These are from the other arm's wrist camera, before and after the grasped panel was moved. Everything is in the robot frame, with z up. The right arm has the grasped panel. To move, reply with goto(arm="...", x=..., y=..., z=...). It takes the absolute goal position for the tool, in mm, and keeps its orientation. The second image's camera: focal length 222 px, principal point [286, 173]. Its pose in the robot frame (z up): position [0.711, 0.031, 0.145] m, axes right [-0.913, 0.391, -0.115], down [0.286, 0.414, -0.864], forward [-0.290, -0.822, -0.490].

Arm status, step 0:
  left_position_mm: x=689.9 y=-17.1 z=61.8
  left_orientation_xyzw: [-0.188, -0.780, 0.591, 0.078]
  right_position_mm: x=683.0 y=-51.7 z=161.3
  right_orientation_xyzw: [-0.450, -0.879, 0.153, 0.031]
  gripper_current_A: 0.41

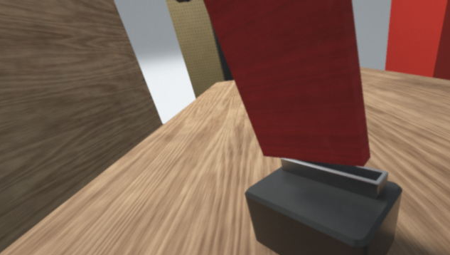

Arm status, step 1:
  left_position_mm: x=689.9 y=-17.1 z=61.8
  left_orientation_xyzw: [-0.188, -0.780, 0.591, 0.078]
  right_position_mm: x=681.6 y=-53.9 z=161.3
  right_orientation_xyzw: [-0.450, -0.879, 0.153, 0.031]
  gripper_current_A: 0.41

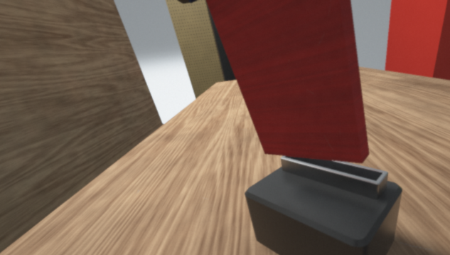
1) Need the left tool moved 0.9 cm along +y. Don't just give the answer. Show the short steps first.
Now at x=689.9 y=-17.1 z=61.8
Move by x=0.0 y=9.0 z=0.0
x: 689.9 + 0.0 = 689.9
y: -17.1 + 9.0 = -8.1
z: 61.8 + 0.0 = 61.8
=> goto(arm="left", x=689.9, y=-8.1, z=61.8)
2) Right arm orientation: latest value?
[-0.450, -0.879, 0.153, 0.031]
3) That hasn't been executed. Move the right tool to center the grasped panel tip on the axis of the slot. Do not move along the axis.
goto(arm="right", x=667.0, y=-62.2, z=161.3)
